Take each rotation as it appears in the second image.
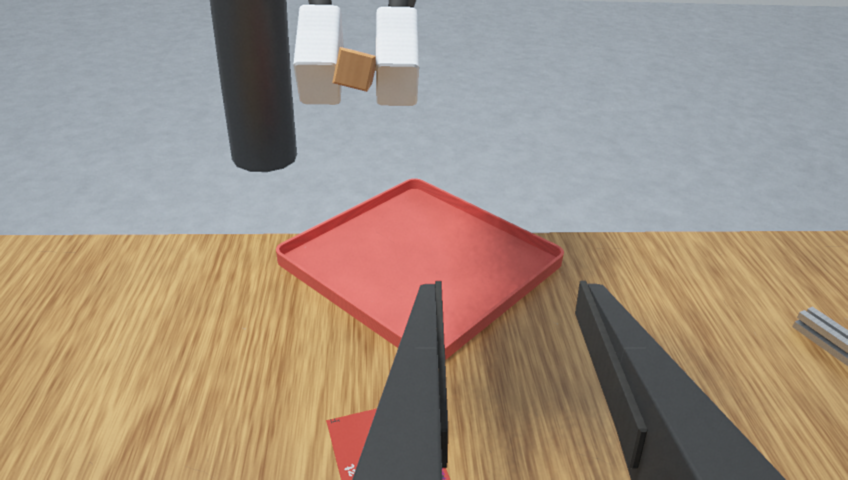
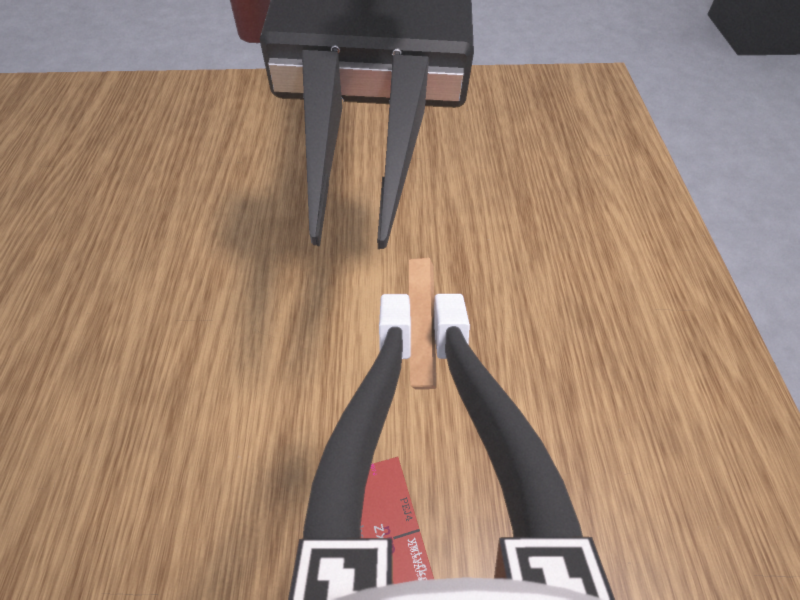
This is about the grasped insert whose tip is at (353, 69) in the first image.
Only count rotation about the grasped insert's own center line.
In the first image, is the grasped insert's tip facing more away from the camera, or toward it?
Toward

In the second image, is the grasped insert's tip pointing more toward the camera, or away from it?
Away

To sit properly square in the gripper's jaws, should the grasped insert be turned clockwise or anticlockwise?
Clockwise
